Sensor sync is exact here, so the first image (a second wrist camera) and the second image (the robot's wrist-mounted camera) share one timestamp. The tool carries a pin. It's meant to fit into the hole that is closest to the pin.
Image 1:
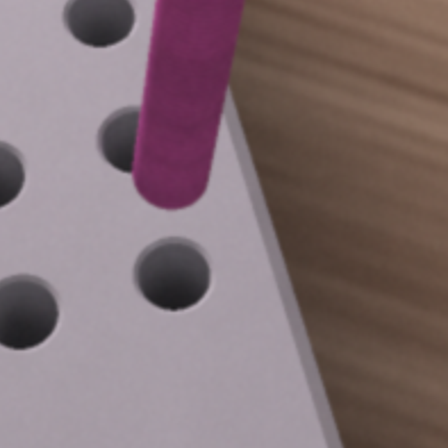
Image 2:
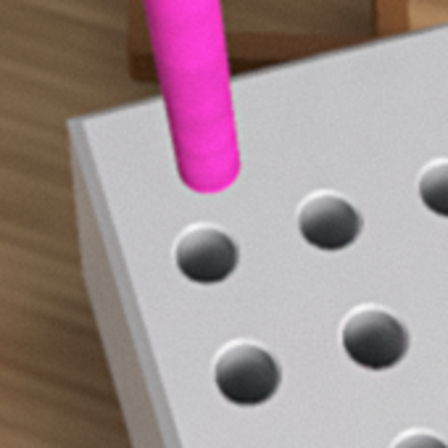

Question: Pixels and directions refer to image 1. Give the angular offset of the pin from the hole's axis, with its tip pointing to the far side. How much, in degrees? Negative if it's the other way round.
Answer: -0.5
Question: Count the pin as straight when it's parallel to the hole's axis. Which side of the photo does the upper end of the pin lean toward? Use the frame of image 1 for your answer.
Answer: The right.
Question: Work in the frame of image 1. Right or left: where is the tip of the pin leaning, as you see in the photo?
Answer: left
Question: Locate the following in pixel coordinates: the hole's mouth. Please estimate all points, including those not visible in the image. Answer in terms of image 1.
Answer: (174, 274)
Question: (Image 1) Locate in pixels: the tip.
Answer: (170, 175)
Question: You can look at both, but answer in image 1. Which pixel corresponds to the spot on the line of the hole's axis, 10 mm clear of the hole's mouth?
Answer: (172, 220)
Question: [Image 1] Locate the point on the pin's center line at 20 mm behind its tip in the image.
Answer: (194, 35)
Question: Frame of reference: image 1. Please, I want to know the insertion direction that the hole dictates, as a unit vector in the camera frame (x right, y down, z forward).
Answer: [-0.01, 0.57, 0.82]
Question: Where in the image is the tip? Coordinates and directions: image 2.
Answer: (208, 165)
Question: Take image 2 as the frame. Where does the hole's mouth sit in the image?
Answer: (205, 253)
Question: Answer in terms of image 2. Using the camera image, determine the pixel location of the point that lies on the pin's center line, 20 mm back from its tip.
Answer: (189, 49)
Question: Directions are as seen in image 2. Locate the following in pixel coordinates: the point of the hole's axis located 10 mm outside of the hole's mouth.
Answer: (207, 205)
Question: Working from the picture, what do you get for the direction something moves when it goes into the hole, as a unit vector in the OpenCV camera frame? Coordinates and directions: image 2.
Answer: [0.04, 0.59, 0.80]
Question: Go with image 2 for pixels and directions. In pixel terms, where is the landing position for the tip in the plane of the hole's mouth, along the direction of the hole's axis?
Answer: (206, 252)
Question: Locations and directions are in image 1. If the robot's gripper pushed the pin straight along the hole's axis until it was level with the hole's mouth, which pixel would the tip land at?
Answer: (173, 275)
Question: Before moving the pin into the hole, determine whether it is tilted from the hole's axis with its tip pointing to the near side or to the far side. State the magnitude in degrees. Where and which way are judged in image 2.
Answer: far side, 1.0°
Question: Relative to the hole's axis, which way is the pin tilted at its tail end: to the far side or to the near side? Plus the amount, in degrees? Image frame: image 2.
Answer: near side, 1.0°
